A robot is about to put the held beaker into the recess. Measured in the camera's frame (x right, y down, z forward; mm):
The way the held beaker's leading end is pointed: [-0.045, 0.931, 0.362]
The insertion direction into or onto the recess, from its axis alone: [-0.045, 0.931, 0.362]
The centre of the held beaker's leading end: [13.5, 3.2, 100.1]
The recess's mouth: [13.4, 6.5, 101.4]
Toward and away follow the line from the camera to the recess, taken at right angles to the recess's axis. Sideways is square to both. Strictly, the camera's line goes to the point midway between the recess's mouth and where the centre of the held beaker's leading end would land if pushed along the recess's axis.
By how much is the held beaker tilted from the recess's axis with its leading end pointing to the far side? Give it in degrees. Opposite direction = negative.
0.0
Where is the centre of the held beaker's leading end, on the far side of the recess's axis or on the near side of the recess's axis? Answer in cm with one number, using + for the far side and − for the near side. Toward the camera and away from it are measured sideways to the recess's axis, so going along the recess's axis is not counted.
0.00
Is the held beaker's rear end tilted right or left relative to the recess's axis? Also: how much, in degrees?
0.0°
